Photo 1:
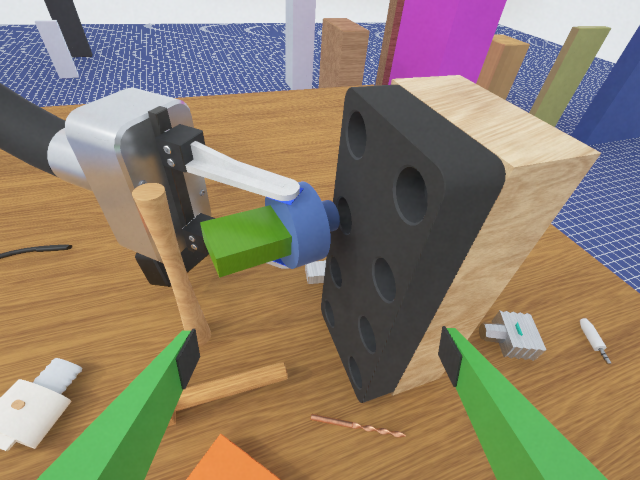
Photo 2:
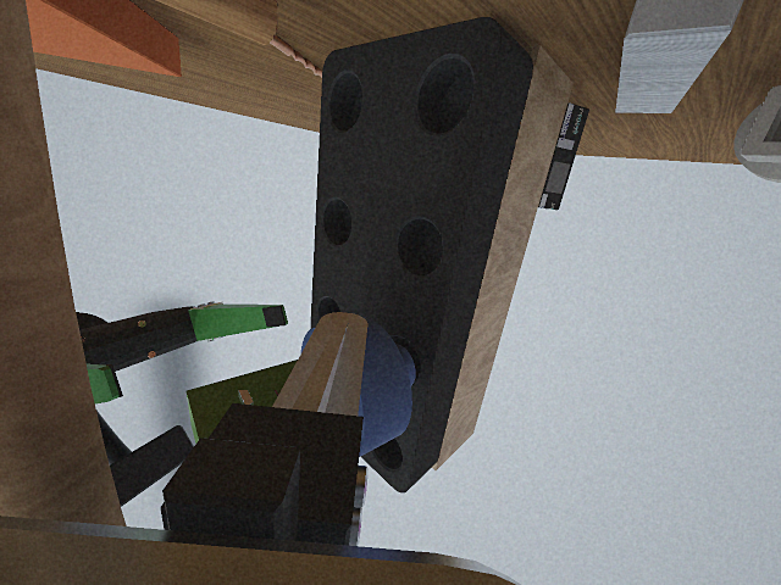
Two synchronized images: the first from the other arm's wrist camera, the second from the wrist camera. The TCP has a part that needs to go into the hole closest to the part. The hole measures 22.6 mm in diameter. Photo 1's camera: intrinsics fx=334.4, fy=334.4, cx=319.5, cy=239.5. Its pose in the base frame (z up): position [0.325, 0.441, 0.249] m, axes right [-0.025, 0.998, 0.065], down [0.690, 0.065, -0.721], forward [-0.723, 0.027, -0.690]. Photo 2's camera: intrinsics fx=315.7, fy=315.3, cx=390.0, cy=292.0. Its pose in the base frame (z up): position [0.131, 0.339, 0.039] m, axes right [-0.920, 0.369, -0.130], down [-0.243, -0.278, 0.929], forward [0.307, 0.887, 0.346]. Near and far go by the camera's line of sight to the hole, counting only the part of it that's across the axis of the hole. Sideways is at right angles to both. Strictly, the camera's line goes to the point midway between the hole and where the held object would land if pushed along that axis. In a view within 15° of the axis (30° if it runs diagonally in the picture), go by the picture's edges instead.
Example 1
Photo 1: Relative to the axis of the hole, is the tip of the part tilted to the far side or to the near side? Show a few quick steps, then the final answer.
If it were straight, the part would be seen about 71° from end-on
It's seen about 63° from end-on
Its tail end leans 71 - 63 = 8° to the near side, so its tip points to the far side
So: Far side
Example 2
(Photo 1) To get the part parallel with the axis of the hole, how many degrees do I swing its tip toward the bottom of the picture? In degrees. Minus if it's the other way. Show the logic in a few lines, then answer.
Tip at (331, 214)
50 mm back along its center line: (256, 236)
If it were straight, that would be at (252, 229)
The difference has a component of 7.5 px toward the bottom of the picture
At about 1.73 px/mm, that's 7.5 / 1.73 = 4.3 mm
Its tail end leans asin(4.3 / 50) = 5° that way, so its tip points toward the top of the picture
So: 5
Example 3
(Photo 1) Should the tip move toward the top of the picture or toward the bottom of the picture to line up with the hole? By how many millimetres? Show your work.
Tip at (331, 214), hole at (343, 215)
Gap along the axis ≈ 5.4 mm
Pushed straight in, it lands at (339, 213)
Its miss has a component of 2.8 px toward the top of the picture
Scale that way ≈ 1.6 px/mm
Offset = 2.8 / 1.6 = 1.7 mm
So: Down, 1.7 mm
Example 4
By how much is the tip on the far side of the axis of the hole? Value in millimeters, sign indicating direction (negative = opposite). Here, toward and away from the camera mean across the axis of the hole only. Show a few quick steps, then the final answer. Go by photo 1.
Photo 1: tip at (331, 214), hole at (343, 215)
Photo 2: tip at (400, 365), hole at (399, 361)
Let g be the gap along the axis, d the offset away from photo 1's camera, and s the offset downward in photo 1
s ≈ -1.8 mm
In photo 1 it looks 7.1 mm out along the axis: 0.93 g + 0.36 d = 7.1
In photo 2 it looks 0.2 mm out along the axis: 0.73 g - 0.68 d - 0.05 s = 0.2
Solving: g = 5.4 mm, d = 5.7 mm
So: 5.7
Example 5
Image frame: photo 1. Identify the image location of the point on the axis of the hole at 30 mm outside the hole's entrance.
(296, 224)
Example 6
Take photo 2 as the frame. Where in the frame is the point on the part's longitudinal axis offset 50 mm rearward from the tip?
(287, 407)
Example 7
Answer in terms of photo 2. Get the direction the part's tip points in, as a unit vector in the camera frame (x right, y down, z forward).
[0.78, -0.14, 0.60]
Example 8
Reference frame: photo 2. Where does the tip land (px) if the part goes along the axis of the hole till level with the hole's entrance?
(408, 361)
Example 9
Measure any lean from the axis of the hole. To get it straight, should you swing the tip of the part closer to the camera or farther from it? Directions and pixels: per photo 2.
farther
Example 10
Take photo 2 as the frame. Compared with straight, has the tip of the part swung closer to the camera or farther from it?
closer
